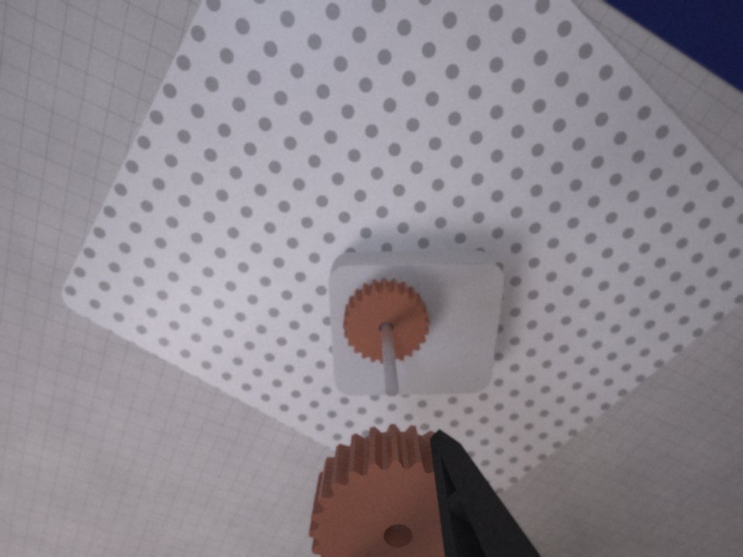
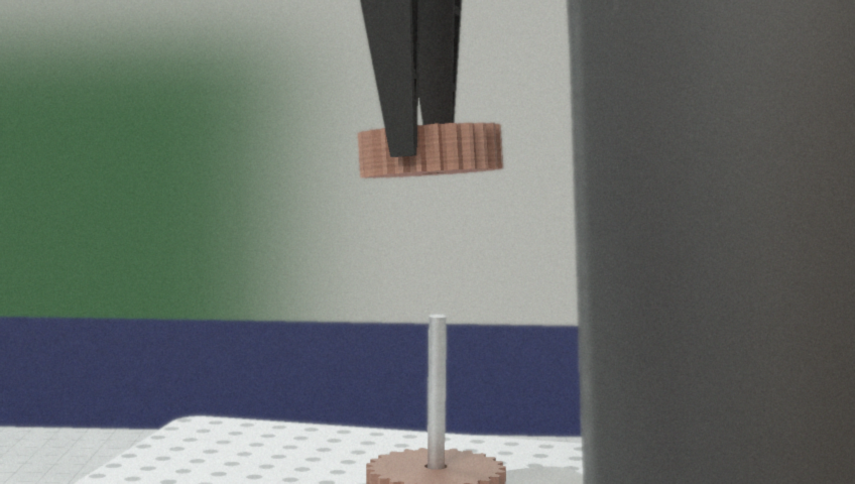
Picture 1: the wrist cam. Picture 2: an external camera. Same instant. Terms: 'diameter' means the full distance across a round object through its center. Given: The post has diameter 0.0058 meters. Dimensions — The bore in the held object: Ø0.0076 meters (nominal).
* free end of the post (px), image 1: [392, 391]
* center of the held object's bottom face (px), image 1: [395, 491]
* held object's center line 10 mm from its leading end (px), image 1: [397, 521]
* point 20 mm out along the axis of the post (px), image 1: [395, 427]
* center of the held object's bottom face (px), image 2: [431, 173]
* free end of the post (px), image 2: [437, 316]
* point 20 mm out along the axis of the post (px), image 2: [438, 255]
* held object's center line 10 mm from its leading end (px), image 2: [429, 142]
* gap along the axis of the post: 46.9 mm
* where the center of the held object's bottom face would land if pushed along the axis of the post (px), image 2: [430, 315]
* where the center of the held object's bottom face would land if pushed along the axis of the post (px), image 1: [387, 388]
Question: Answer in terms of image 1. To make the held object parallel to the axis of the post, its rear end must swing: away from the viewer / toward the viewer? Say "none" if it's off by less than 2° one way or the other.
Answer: away
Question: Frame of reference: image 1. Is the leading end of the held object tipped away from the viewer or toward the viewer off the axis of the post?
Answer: away
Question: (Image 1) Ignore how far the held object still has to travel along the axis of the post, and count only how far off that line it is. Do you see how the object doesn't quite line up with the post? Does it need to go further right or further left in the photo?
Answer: It needs to go further right.
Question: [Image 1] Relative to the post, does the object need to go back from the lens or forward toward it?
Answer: Back from the lens, 1.6 mm.
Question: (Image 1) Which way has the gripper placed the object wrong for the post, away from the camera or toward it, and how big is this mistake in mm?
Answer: Toward the camera, 1.6 mm.
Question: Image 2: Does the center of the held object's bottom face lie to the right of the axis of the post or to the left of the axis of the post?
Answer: left
